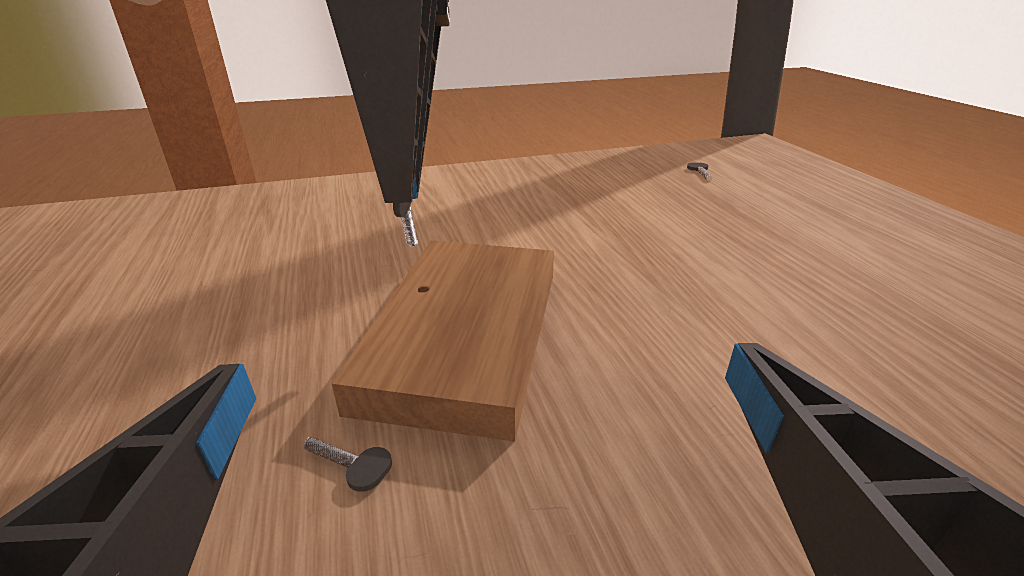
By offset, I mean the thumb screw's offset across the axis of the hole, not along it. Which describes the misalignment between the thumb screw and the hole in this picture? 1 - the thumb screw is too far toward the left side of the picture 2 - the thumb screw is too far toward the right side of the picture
1
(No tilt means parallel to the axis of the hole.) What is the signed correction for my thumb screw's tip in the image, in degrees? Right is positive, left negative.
-3°
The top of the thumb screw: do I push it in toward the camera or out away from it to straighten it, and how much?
Out away from the camera, 20 degrees
